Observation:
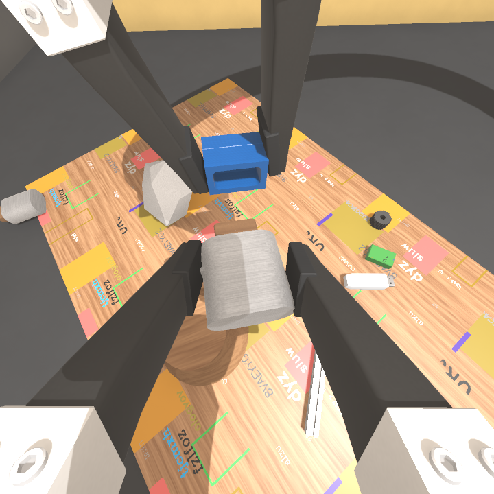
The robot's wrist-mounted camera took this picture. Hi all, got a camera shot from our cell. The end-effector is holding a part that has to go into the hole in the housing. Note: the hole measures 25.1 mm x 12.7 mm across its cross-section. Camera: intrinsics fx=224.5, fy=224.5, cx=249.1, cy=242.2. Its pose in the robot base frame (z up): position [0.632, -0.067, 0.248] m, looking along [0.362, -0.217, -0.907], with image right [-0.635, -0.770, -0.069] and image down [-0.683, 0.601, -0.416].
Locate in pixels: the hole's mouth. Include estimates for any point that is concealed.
(237,178)
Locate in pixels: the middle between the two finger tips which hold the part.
(244,260)
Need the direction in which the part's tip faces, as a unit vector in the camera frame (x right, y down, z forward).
[-0.19, -0.84, 0.51]
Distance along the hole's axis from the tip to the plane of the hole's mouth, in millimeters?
19.3 mm
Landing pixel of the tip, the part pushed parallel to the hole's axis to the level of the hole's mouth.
(229,198)
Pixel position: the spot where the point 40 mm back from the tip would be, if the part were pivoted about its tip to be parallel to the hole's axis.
(247,298)
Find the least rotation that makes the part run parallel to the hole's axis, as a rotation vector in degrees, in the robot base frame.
[-1, -1, 0]
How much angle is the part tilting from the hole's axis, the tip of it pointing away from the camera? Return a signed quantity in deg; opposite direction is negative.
1
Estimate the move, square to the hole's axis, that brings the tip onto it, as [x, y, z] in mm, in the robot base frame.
[-2.2, -6.2, 14.0]
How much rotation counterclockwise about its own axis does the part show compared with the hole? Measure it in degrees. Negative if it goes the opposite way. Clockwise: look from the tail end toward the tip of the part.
0
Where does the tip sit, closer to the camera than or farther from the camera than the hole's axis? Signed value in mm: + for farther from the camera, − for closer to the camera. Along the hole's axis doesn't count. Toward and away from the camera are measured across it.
14.1
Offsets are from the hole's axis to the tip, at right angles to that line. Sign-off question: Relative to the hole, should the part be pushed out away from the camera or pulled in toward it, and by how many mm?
In toward the camera, 14.1 mm
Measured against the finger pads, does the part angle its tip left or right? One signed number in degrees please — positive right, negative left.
-11
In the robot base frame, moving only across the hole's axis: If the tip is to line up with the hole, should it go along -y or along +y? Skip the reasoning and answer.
-y
